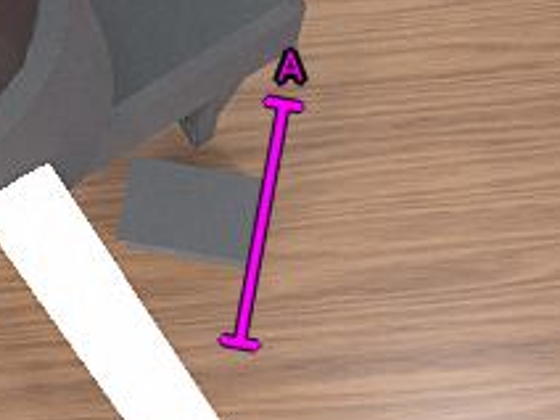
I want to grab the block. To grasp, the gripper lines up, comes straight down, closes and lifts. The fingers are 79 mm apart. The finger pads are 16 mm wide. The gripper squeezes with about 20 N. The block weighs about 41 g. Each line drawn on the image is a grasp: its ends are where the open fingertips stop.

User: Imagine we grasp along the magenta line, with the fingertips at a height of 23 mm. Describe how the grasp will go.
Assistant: It's held firmly, and lifts cleanly.
